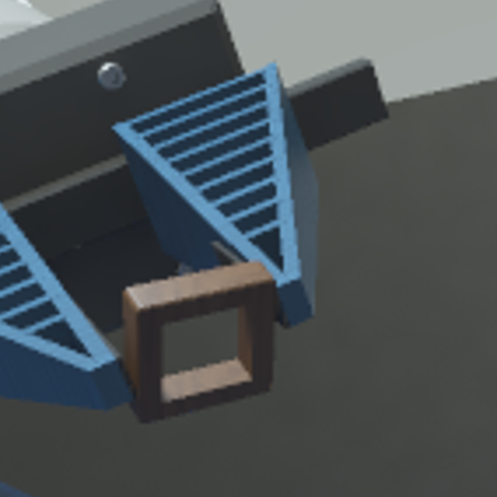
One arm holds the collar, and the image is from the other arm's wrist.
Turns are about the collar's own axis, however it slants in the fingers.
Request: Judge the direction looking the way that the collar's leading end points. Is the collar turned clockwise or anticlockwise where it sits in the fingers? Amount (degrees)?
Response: 14° anticlockwise
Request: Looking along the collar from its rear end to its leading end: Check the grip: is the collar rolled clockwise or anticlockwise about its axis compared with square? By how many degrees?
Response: 14° anticlockwise
